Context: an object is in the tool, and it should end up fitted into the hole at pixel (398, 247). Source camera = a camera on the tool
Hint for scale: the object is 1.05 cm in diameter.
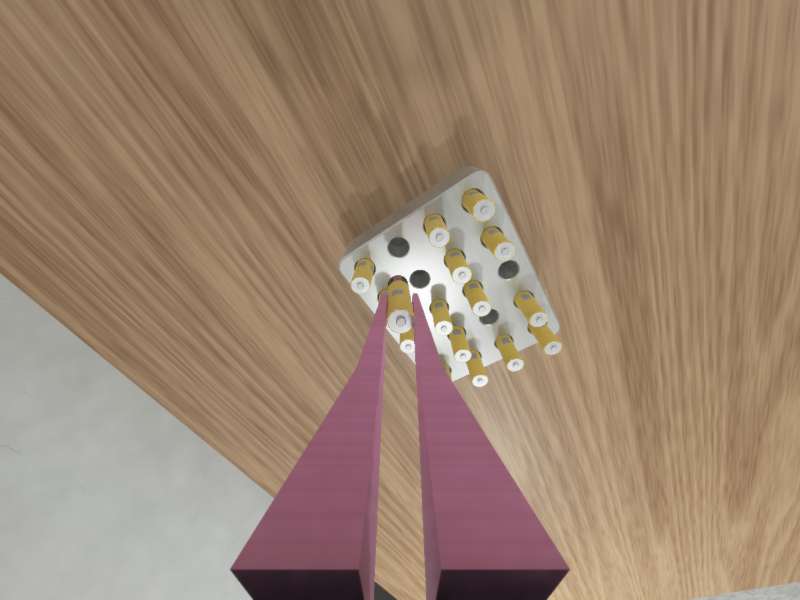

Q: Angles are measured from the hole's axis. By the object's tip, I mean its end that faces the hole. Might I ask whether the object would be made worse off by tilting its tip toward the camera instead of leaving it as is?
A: No
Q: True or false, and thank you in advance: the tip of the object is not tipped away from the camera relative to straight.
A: False
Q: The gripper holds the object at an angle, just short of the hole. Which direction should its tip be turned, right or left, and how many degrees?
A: Right, 2 degrees
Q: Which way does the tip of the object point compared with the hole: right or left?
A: Left
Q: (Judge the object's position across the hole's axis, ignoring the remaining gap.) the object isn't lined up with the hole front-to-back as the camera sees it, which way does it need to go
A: forward, toward the camera
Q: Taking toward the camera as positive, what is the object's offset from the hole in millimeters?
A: -10.1 mm
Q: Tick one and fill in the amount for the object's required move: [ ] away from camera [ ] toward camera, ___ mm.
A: Toward camera, 10.1 mm
